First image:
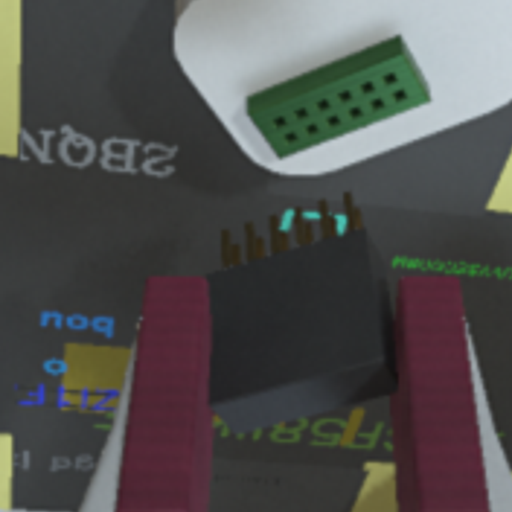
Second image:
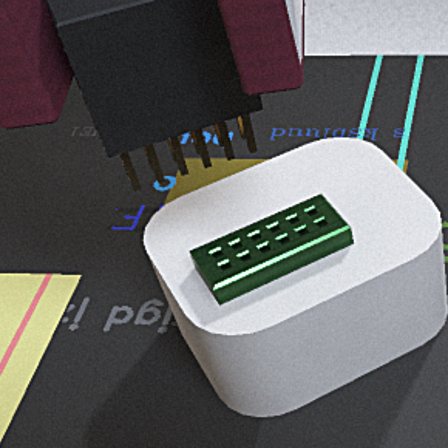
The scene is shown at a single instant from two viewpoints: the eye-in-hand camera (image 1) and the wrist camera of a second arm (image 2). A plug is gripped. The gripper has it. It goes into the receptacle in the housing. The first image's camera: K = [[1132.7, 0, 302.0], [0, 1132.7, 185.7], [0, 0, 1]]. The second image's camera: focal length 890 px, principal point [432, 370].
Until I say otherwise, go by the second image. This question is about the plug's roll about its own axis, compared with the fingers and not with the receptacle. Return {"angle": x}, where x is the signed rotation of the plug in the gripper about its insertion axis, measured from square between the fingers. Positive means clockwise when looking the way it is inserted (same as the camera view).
{"angle": -21.1}

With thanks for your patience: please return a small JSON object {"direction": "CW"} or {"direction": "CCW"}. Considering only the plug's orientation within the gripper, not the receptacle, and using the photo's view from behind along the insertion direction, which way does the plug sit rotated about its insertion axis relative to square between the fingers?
{"direction": "CCW"}

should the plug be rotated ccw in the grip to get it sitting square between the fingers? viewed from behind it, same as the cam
no

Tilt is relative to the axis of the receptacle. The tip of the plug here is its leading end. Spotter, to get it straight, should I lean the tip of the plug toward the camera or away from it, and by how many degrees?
Toward the camera, 3.4°

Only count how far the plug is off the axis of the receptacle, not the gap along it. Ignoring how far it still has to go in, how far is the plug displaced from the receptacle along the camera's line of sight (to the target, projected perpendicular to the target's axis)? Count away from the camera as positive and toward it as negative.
-1 mm

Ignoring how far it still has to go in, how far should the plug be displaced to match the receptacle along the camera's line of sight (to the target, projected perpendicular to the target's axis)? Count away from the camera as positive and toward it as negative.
+1 mm

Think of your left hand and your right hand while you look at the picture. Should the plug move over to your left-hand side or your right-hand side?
It should move over to the right-hand side.

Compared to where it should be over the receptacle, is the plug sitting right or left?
left

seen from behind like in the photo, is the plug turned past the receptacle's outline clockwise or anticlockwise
clockwise

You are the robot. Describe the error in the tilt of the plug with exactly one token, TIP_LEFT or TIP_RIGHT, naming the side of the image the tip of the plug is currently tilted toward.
TIP_LEFT

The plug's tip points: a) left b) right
a
